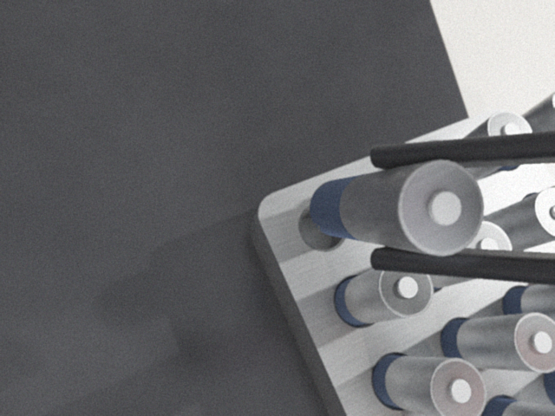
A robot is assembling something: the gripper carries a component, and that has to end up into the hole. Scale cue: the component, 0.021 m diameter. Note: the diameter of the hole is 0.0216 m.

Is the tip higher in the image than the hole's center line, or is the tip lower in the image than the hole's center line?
Lower

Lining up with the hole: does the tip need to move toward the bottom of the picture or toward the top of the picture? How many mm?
Up, 5 mm

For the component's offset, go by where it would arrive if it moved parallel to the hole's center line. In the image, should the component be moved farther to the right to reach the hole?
Yes

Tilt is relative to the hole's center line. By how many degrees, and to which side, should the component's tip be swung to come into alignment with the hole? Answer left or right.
2 degrees, right

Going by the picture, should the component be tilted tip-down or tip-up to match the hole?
tip-down

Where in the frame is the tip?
(336, 208)

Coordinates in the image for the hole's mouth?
(323, 226)

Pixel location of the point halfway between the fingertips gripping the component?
(383, 207)

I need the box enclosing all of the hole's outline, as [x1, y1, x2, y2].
[301, 205, 344, 249]

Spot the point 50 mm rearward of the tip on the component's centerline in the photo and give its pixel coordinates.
(399, 208)

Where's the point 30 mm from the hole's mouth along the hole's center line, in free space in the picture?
(343, 208)

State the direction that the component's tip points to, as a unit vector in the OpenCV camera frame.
[-0.20, 0.00, 0.98]

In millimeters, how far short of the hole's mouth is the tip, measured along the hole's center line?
46 mm

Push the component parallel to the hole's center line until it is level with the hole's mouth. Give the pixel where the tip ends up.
(306, 237)
